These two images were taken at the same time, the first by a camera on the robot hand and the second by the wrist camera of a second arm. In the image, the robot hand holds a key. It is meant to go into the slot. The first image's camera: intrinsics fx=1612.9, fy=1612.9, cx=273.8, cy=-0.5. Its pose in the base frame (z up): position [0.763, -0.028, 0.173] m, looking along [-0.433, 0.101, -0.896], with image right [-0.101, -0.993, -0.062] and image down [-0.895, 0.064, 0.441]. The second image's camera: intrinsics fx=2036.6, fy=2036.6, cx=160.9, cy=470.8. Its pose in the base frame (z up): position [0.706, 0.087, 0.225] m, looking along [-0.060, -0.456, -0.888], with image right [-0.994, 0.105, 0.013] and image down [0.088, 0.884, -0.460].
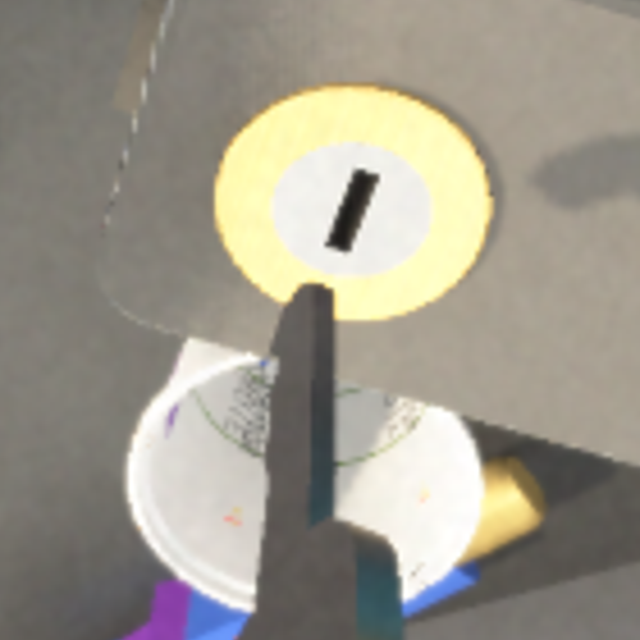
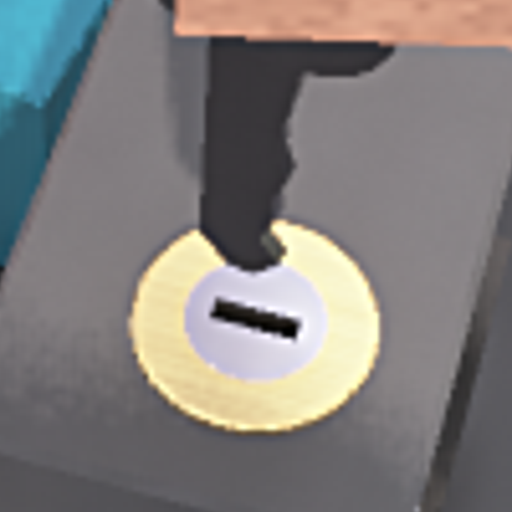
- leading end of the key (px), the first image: (301,300)
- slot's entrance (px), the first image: (351,211)
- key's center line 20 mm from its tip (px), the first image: (295,476)
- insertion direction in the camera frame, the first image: [0.06, -0.44, 0.90]
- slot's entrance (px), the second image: (255,319)
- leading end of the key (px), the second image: (243,261)
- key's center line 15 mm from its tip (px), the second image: (252,161)
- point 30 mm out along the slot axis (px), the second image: (274,138)
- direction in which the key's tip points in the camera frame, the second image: [-0.01, 0.48, 0.88]
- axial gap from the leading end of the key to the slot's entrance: 16.3 mm
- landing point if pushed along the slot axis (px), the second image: (235,351)
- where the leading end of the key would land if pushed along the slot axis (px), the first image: (310,190)

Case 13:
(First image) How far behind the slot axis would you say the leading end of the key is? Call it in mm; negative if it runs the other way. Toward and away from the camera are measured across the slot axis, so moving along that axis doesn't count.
-1.9

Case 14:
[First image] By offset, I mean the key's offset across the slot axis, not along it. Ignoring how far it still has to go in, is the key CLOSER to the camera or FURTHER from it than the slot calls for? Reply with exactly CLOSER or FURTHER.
CLOSER

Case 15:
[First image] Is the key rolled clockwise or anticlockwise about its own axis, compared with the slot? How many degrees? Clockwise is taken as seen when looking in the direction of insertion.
9° clockwise

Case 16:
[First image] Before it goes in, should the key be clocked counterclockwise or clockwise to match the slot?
counterclockwise

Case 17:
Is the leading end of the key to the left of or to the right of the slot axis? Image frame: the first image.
left

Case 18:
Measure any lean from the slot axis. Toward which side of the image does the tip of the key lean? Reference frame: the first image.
Left

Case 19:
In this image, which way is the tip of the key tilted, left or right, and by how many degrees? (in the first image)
Left, 2 degrees

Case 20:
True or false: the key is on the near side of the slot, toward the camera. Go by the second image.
True

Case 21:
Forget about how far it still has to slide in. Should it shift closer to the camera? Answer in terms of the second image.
No
